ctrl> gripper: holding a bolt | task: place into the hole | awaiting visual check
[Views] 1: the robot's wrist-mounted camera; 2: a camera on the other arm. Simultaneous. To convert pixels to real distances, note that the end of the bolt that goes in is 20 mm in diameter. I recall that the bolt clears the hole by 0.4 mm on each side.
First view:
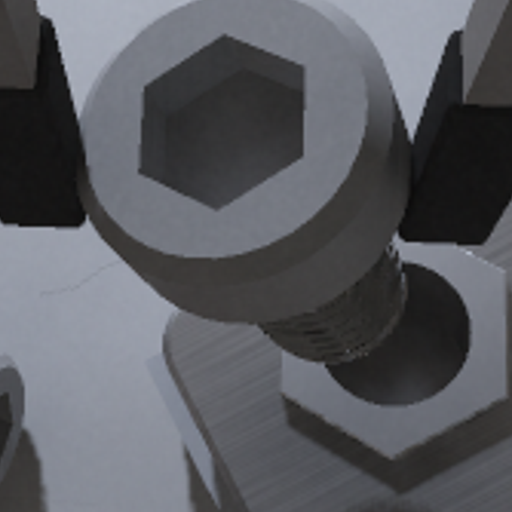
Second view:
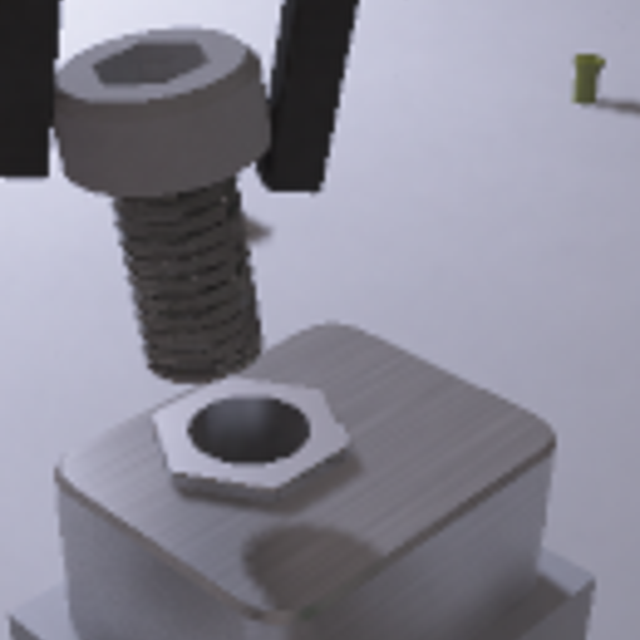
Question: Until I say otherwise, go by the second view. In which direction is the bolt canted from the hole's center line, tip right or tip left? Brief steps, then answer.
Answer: Tip at (204, 353)
30 mm back along its center line: (173, 184)
If it were straight, that would be at (198, 181)
The difference has a component of 25.3 px left
At about 6.73 px/mm, that's 25.3 / 6.73 = 3.8 mm
Its tail end leans asin(3.8 / 30) = 7° that way, so its tip points right
=> right
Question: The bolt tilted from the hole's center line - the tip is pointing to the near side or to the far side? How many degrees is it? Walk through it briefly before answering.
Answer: Tip at (204, 353)
30 mm back along its center line: (173, 184)
If it were straight, that would be at (198, 181)
The difference has a component of 1.1 px to the near side
At about 2.84 px/mm, that's 1.1 / 2.84 = 0.4 mm
Its tail end leans asin(0.4 / 30) = 1° that way, so its tip points to the far side
=> far side, 1 deg
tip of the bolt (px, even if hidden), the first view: (331, 291)
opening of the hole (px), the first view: (393, 332)
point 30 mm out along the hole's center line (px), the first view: (383, 259)
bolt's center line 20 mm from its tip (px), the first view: (294, 234)
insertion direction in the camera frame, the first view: [0.20, 0.31, 0.93]
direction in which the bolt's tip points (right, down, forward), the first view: [0.32, 0.32, 0.89]
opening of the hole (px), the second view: (249, 428)
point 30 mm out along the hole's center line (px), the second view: (247, 270)
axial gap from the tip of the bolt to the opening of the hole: 15.6 mm
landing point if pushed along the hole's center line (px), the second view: (207, 432)
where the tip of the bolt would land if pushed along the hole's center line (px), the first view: (341, 326)
